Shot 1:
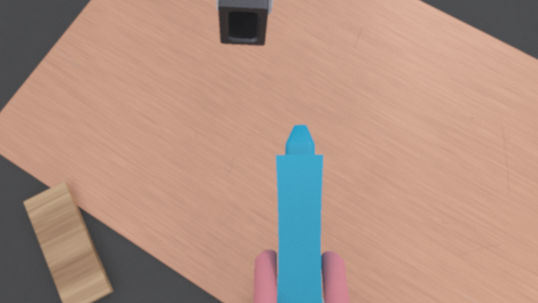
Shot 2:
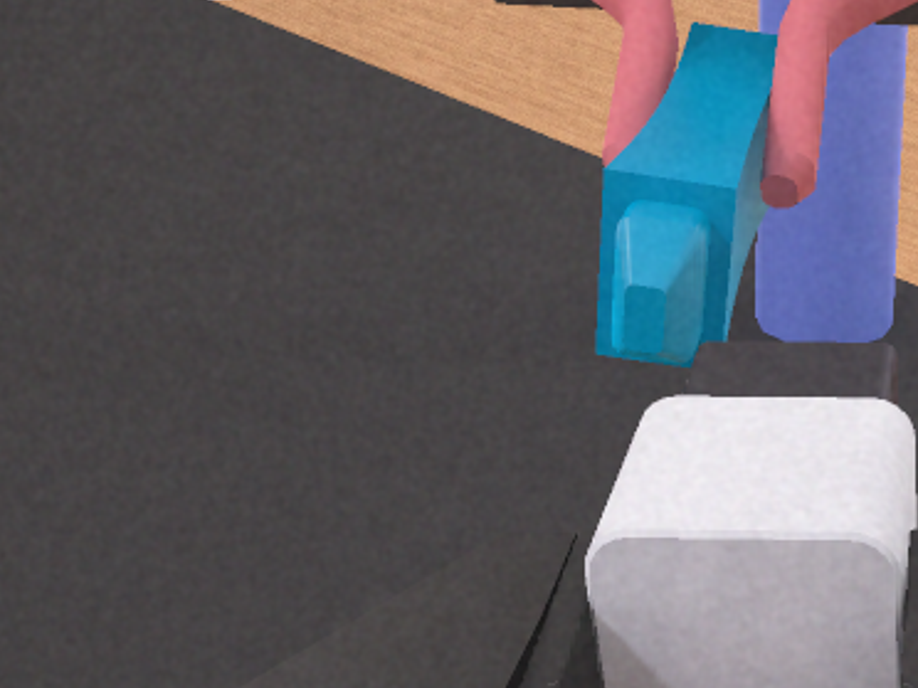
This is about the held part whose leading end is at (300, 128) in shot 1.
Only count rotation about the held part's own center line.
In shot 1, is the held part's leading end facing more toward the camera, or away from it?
away
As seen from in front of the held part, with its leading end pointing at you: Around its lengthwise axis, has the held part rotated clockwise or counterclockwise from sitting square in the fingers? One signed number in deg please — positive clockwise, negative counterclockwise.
6
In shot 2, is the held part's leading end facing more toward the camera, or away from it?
toward
